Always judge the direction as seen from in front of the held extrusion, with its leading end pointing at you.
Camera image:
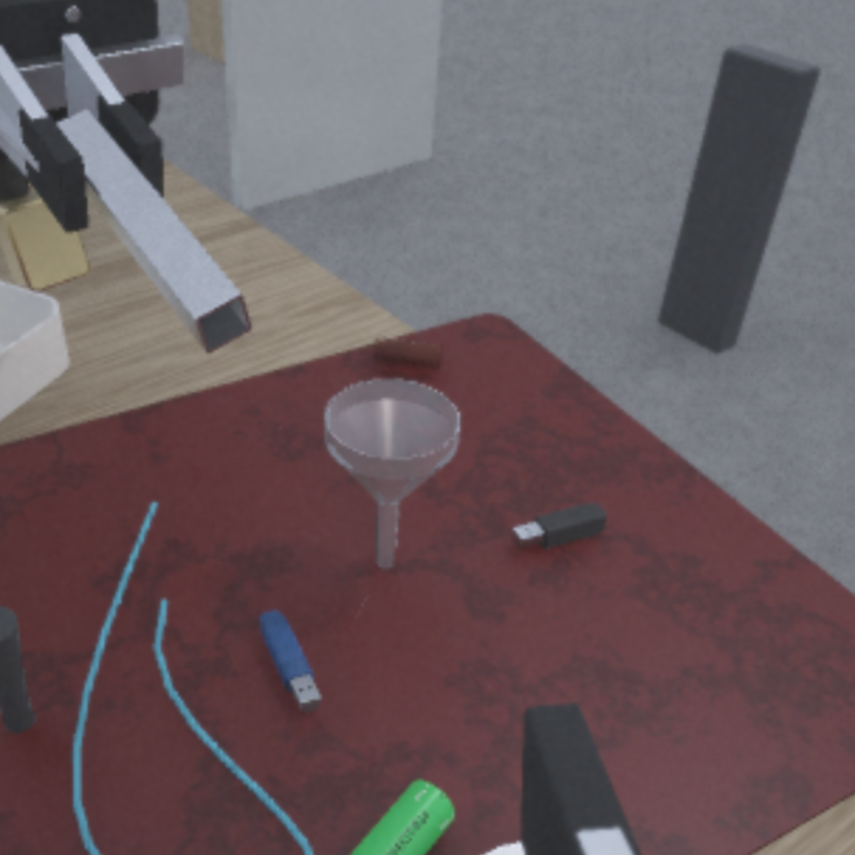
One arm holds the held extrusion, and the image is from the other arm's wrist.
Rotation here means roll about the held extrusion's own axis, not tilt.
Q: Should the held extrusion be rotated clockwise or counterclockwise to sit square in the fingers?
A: Clockwise

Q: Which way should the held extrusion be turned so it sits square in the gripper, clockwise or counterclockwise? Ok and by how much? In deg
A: Clockwise, 16°

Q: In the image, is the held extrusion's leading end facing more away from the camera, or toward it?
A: Toward
